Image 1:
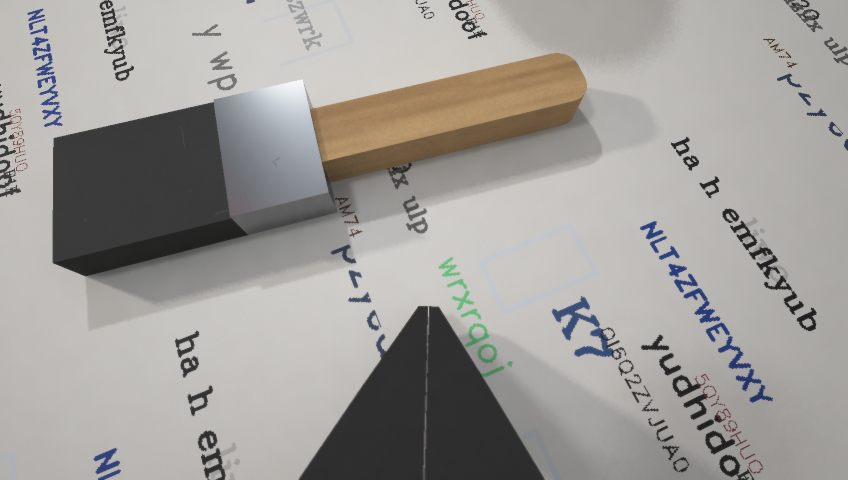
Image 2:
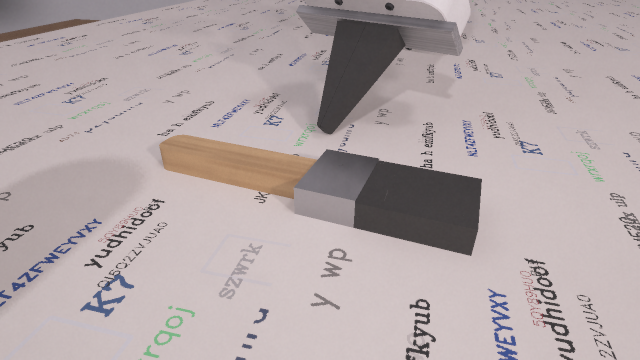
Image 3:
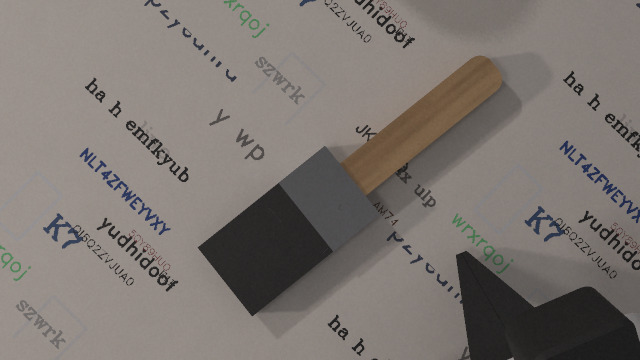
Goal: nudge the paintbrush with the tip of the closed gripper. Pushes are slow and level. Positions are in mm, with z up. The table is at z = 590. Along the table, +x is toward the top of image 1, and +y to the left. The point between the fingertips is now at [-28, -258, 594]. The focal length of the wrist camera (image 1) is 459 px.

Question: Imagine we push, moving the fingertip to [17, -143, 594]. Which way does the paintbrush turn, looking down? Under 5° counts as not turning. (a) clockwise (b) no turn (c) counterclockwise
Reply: a

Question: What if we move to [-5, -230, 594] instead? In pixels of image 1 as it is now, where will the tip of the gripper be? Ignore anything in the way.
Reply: [328, 238]

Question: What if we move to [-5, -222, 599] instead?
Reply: [292, 232]
